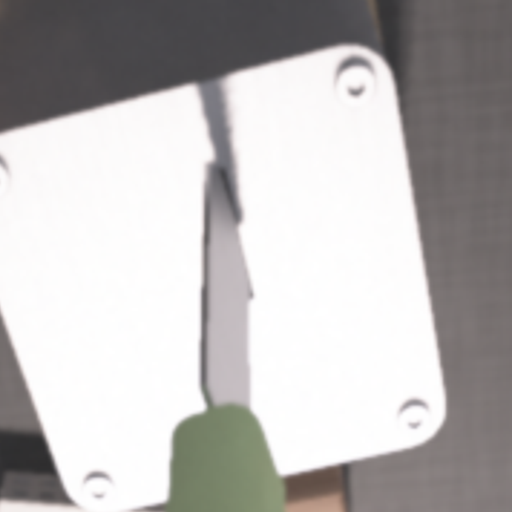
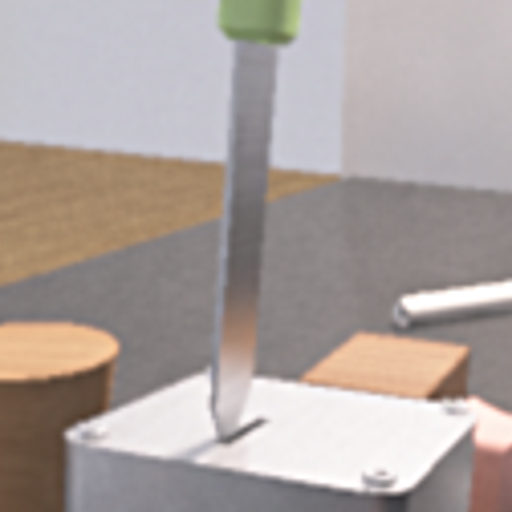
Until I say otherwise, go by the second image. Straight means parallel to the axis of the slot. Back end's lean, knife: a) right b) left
a
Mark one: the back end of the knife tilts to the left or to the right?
right
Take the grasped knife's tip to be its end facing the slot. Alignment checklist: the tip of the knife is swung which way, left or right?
left
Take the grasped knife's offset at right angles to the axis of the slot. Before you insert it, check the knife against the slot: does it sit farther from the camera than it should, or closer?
Closer
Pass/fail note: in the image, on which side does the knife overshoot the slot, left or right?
Left
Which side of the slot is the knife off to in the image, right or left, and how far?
Left, 3 mm
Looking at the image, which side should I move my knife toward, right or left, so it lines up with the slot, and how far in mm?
Right, 3 mm
